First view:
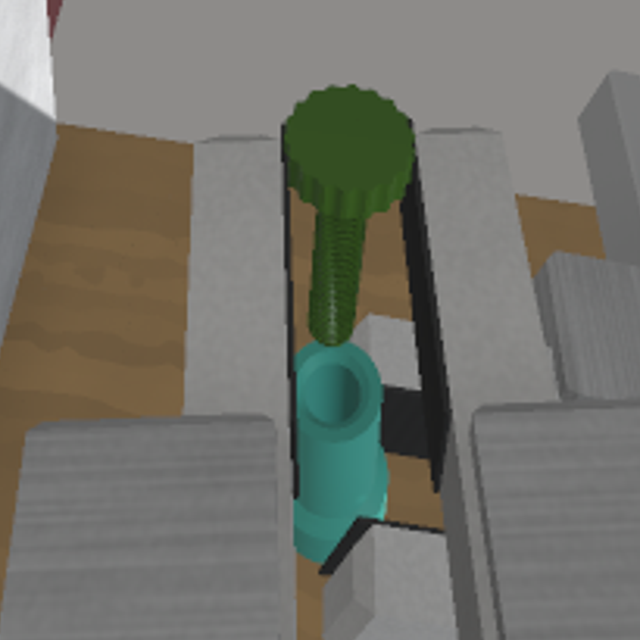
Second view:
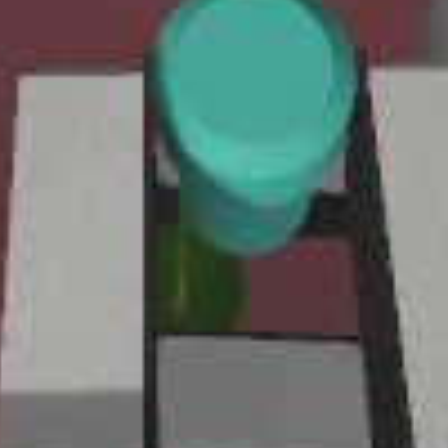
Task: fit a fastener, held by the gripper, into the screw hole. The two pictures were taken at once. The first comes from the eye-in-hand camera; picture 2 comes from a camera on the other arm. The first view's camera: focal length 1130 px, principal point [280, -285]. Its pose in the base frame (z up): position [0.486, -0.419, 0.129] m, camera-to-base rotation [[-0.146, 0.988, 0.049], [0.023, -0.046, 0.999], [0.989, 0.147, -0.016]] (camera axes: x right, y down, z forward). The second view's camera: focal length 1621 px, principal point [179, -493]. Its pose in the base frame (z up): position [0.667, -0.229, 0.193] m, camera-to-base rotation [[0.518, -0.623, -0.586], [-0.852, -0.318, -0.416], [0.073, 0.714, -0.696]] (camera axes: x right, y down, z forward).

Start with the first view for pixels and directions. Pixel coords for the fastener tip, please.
[330, 325]

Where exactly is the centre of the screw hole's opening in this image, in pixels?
[332, 388]

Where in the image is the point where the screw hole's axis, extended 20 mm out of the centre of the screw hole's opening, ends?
[335, 288]

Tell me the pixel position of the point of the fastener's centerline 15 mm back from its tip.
[339, 232]

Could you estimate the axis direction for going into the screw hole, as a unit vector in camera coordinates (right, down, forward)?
[0.01, 0.82, 0.57]

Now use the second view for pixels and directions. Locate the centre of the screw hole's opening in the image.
[245, 184]

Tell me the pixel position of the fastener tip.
[208, 205]

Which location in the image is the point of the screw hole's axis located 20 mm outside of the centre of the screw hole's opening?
[241, 245]

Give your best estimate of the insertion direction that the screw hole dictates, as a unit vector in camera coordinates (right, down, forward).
[-0.01, -0.60, -0.80]

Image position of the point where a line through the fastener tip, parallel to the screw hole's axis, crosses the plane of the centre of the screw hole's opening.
[208, 181]

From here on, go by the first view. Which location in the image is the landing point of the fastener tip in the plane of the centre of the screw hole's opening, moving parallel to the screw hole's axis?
[329, 359]

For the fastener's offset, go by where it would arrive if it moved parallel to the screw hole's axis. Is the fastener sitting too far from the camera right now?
Yes

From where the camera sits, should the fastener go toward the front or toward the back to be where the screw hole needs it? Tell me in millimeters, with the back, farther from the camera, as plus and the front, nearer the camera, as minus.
-2.9 mm

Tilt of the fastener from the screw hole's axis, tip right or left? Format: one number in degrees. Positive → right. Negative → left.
-2

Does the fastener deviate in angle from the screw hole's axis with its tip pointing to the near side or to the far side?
near side

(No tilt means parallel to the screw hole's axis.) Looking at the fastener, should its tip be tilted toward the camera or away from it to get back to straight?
away

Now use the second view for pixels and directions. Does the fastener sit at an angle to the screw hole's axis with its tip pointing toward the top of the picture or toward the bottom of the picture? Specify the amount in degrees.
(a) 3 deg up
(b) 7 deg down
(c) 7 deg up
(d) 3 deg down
a
